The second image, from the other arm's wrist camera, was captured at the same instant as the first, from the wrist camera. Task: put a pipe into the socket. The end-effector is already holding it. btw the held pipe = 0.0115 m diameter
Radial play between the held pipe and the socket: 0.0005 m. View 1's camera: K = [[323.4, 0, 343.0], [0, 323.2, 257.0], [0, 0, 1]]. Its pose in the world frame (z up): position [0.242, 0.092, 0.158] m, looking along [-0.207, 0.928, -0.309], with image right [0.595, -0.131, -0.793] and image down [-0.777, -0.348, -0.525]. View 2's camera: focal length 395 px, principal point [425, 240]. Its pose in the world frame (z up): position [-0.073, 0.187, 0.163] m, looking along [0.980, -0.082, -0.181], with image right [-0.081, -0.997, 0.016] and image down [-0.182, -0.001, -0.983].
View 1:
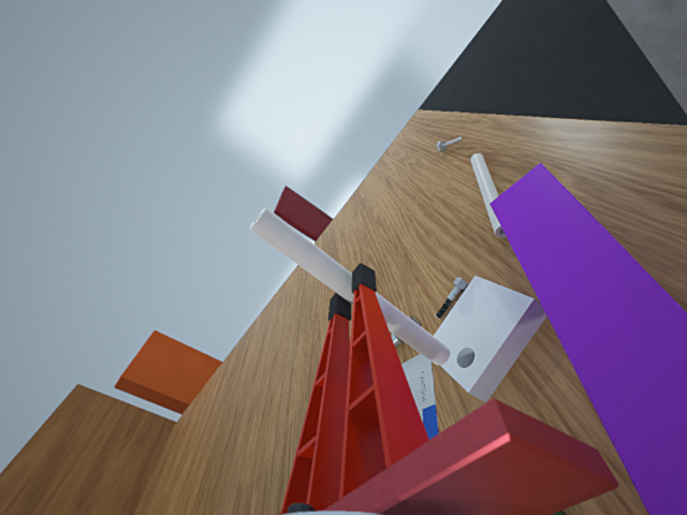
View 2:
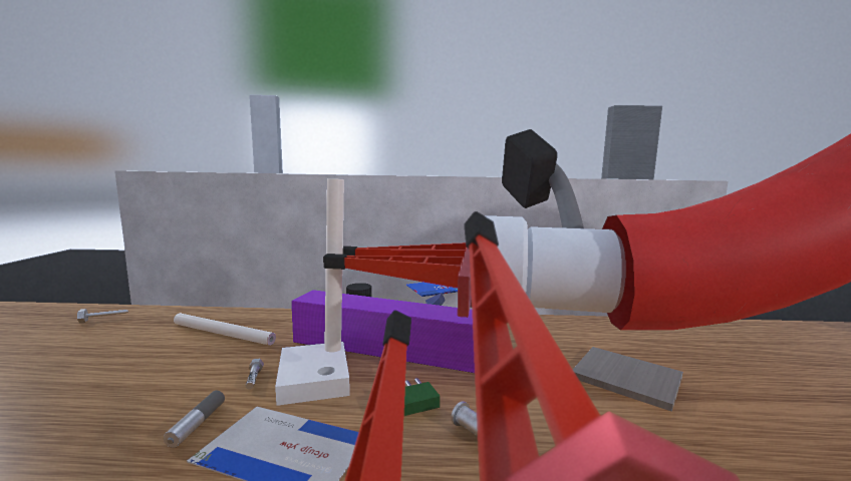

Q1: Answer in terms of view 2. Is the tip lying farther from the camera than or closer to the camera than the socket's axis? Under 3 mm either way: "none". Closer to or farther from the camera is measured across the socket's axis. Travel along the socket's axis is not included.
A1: closer
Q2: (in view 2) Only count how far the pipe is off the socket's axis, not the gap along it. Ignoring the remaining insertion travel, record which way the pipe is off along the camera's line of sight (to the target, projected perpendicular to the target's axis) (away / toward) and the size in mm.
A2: Toward, 5.6 mm
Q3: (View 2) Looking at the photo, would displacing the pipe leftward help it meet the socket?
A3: Yes
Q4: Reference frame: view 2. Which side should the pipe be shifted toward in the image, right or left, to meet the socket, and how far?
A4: Left, 5.1 mm
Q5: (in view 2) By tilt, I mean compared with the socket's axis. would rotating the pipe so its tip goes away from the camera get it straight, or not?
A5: yes
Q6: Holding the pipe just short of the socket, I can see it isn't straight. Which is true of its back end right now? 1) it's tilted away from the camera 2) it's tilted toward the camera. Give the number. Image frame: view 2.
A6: 1
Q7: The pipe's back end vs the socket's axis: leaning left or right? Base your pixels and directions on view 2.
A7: right
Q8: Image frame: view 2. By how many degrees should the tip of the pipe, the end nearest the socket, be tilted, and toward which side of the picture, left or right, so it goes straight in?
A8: 2° to the right
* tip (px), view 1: [441, 355]
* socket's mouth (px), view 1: [465, 357]
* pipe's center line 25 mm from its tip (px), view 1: [410, 332]
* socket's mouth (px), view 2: [326, 370]
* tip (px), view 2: [332, 349]
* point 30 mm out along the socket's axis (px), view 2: [325, 332]
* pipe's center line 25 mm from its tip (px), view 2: [333, 315]
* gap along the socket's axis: 19.3 mm
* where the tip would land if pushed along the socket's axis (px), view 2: [333, 373]
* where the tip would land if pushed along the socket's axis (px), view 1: [465, 370]
